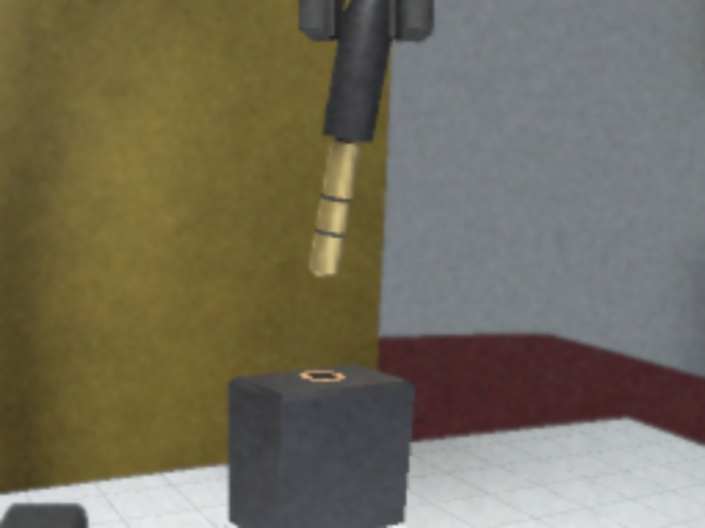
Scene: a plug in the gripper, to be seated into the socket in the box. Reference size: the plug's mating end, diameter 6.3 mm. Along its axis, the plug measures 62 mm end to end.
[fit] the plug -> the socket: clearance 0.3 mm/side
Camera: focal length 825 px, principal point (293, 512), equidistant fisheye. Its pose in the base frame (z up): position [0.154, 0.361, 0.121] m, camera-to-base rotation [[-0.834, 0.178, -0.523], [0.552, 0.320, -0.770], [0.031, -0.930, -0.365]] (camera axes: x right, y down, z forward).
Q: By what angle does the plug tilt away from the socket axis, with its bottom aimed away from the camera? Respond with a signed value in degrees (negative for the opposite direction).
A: 8
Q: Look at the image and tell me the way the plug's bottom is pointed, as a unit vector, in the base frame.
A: [0.02, -0.20, -0.98]
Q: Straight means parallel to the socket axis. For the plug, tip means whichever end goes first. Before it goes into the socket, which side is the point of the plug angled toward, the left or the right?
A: It's angled toward the left.
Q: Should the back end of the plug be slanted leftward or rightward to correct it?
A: It should be slanted leftward.
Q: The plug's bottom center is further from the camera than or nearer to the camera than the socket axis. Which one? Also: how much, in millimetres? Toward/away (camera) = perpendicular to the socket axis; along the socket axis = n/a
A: Can't tell exactly from this view: somewhere between 2.0 mm nearer and 11.0 mm further. A closer look or another angle would help.
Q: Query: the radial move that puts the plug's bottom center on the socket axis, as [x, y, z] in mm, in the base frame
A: [-0.8, 0.4, 0.0]
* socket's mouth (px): (322, 376)
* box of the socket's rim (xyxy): [306, 372, 338, 379]
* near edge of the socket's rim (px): (322, 379)
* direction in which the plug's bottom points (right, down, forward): [-0.16, 0.85, 0.50]
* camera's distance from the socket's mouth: 18.3 cm
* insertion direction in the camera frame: [-0.03, 0.93, 0.37]
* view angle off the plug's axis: 77°
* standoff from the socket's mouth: 22.7 mm
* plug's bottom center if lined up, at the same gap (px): (326, 274)
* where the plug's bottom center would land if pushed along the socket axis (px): (318, 376)
